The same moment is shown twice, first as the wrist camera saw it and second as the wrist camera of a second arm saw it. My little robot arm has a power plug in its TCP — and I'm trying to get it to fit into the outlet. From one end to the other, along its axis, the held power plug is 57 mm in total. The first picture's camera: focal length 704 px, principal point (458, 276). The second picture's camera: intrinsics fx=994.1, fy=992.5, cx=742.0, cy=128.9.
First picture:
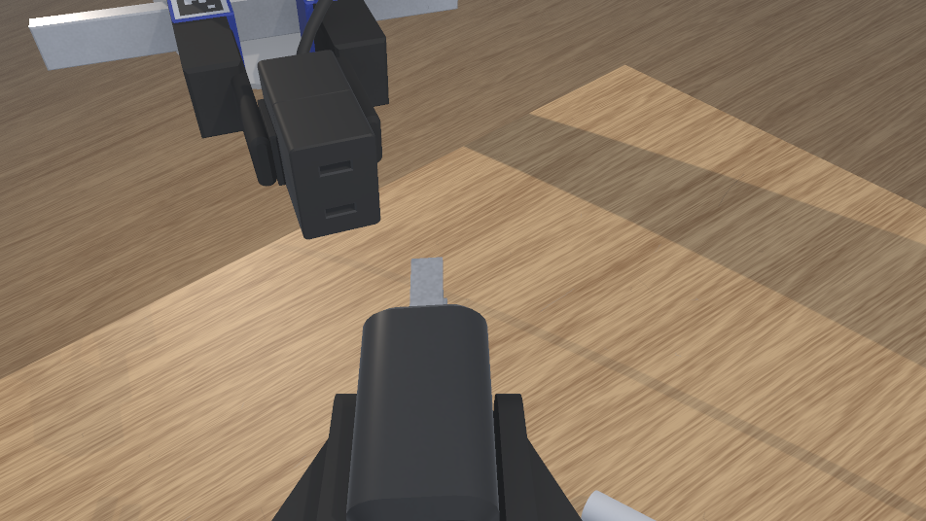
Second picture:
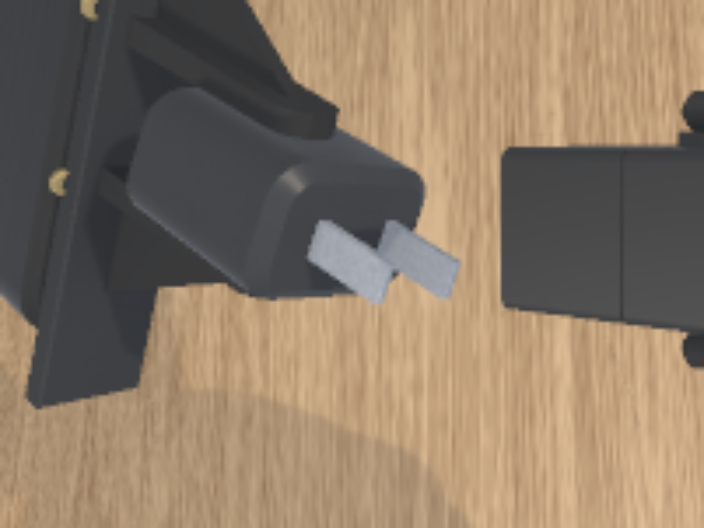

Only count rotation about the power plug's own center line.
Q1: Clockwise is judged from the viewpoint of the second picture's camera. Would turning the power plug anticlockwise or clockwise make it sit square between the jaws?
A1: Anticlockwise
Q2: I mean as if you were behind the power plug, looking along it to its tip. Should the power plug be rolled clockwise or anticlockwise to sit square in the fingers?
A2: Clockwise
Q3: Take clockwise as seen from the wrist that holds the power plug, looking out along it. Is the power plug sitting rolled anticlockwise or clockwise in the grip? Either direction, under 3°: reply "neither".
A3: Anticlockwise
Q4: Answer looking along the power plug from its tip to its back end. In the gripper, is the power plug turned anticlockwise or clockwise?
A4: Clockwise
